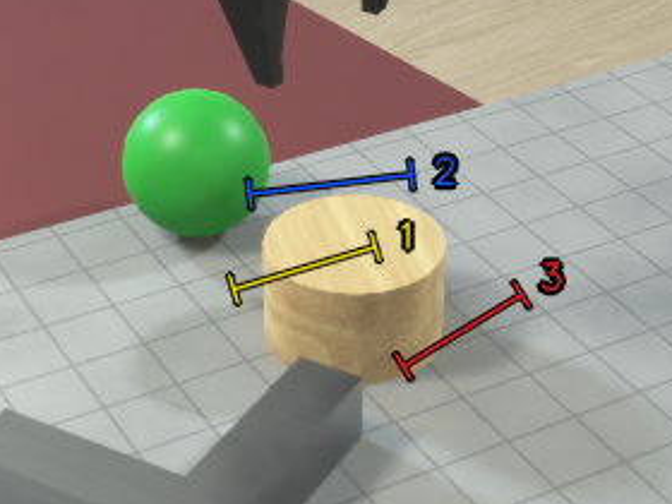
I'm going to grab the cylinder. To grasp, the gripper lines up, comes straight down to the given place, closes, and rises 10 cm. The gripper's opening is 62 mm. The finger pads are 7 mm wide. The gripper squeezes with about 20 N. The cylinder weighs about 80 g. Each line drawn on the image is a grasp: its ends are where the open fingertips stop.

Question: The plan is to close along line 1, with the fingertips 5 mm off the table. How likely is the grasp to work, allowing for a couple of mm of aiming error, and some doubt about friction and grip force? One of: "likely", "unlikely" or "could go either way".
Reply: unlikely
